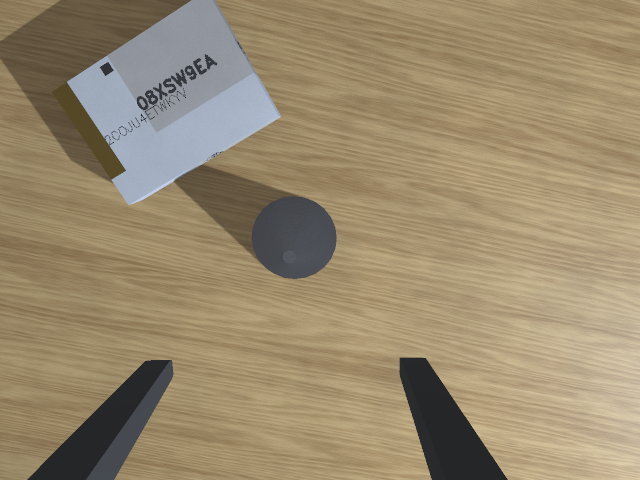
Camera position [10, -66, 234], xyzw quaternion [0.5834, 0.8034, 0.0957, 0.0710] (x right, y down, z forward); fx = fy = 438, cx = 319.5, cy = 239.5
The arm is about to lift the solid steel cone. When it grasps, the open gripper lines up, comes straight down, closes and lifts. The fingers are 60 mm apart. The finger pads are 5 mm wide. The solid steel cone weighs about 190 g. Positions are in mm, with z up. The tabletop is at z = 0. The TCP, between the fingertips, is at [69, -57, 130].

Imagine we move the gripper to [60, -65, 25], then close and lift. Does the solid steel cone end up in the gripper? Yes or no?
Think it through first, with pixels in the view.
Open fingertips: [231, 235] and [353, 233]
Their height above the table: 25 mm
Way in: clear.
The fingers overlap it by 9 mm from their tips.
They meet a corner or a slope.
That's too steep for friction to hold.
Answer: No
